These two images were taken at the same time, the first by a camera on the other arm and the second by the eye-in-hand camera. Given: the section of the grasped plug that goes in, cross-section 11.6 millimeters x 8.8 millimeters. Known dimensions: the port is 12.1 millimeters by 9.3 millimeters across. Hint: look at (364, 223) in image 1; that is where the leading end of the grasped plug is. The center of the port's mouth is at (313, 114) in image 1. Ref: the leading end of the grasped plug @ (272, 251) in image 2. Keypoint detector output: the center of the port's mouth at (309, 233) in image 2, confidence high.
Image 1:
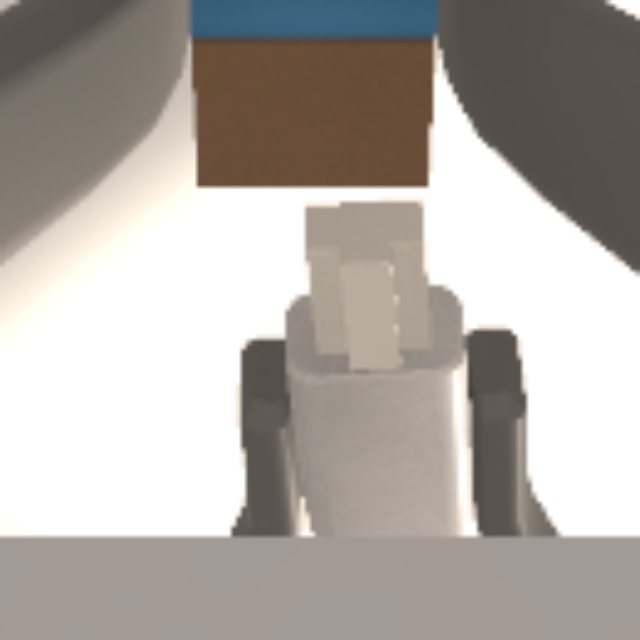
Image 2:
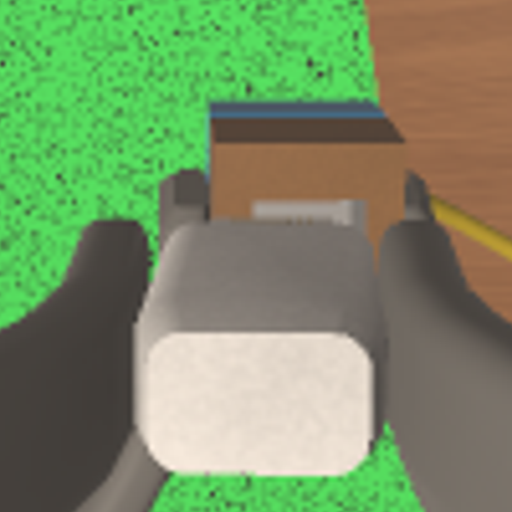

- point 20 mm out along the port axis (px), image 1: (313, 271)
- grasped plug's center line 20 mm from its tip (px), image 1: (377, 361)
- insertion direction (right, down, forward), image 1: [0.00, -0.84, -0.54]
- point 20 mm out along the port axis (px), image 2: (327, 283)
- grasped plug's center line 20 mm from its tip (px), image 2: (267, 303)
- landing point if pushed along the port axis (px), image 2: (262, 215)
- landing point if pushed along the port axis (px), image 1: (366, 100)
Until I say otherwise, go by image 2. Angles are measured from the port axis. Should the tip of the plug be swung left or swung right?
It should be swung left.
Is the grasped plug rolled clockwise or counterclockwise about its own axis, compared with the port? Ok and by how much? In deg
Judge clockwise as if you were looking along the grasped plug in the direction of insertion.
0 degrees
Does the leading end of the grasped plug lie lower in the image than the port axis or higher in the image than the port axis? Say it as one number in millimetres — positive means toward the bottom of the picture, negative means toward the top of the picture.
-2
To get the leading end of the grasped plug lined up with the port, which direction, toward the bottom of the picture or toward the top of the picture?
down
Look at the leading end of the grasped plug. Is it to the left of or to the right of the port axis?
left
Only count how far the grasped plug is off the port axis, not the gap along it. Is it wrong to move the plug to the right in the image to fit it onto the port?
No
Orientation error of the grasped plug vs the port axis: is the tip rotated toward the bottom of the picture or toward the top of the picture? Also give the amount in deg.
down, 1 degree
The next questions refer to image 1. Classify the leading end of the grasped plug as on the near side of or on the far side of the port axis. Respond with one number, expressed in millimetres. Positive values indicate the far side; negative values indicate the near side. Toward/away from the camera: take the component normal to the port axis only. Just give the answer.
2
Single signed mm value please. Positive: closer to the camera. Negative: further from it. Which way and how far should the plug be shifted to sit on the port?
2
